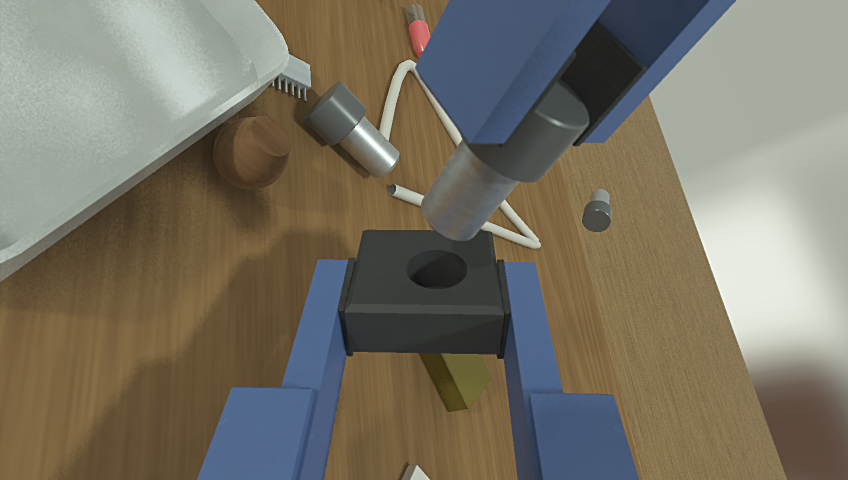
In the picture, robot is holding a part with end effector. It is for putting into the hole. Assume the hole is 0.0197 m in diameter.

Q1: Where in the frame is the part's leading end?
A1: [446, 220]
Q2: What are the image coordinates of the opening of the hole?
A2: [436, 268]
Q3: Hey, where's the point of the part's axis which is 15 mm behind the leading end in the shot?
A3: [473, 184]
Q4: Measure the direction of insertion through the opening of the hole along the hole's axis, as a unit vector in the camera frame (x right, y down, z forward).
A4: [0.01, 0.80, 0.60]
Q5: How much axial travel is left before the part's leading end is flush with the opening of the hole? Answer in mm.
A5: 21.0 mm
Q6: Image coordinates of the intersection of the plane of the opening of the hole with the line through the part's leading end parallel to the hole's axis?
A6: [445, 276]
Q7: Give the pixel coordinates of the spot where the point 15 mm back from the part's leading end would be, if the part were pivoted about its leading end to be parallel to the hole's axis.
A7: [447, 173]
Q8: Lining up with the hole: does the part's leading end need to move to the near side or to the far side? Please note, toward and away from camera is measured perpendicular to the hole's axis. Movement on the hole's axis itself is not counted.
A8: Far side
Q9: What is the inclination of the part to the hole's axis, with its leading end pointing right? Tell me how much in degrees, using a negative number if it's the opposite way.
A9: -27
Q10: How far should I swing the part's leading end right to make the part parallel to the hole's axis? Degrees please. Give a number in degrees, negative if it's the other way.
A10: +27
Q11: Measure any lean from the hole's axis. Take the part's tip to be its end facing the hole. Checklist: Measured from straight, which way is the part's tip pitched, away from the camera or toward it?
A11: The tip is pitched 10° away from the camera.
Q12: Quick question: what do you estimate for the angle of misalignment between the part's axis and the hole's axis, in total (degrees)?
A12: 29°
